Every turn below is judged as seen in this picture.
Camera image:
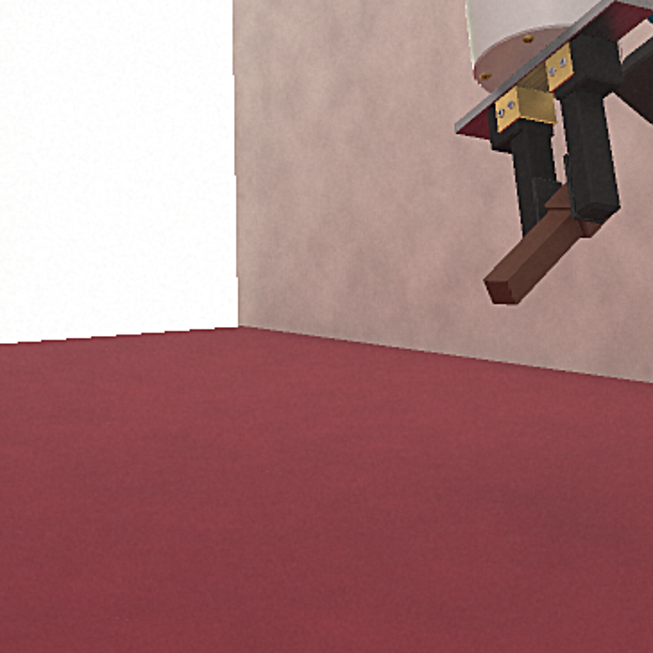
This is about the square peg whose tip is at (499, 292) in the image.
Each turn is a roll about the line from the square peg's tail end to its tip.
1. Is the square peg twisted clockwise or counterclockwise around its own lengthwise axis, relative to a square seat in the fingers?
Clockwise
